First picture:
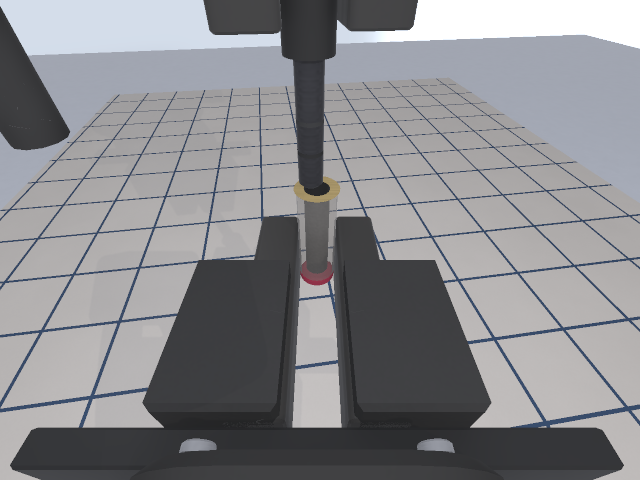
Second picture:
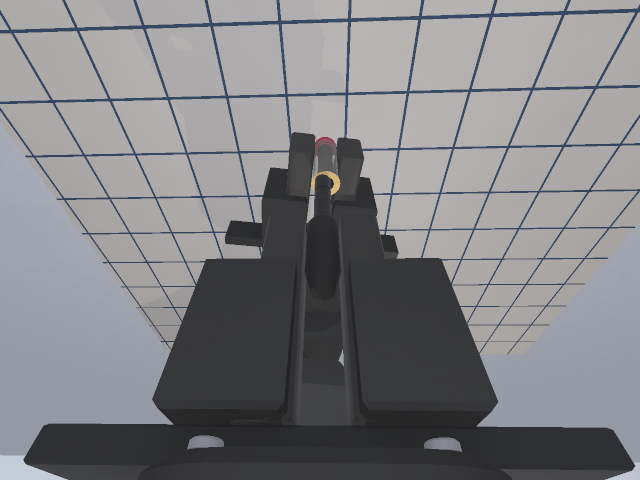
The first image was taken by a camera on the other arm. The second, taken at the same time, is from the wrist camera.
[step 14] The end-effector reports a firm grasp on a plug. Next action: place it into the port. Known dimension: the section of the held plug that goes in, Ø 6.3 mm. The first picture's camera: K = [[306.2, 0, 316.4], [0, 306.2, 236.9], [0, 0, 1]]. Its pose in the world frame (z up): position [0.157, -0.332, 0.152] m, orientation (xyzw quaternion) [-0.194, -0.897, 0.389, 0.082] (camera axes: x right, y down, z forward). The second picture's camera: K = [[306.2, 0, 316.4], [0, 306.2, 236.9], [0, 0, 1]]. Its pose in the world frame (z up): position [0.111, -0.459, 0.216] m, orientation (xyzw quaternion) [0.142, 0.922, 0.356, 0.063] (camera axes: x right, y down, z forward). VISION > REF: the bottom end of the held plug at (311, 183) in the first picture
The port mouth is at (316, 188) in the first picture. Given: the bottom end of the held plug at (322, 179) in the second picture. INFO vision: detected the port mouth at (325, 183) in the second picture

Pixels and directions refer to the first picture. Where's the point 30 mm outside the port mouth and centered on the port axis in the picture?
(316, 57)
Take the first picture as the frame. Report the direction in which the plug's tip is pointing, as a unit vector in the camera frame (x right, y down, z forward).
[0.00, 0.73, 0.69]
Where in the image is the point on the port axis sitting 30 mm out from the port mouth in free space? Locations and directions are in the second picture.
(326, 231)
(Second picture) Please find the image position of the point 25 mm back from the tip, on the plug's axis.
(322, 218)
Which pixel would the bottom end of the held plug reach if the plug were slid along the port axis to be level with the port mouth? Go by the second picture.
(322, 179)
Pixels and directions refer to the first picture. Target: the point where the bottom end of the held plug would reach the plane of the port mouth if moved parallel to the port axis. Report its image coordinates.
(311, 184)
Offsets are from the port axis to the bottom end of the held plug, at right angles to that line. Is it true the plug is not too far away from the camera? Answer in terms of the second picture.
Yes
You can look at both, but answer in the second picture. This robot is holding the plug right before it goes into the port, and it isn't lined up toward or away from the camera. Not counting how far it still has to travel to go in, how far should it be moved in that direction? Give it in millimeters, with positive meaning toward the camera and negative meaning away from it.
-2.1 mm
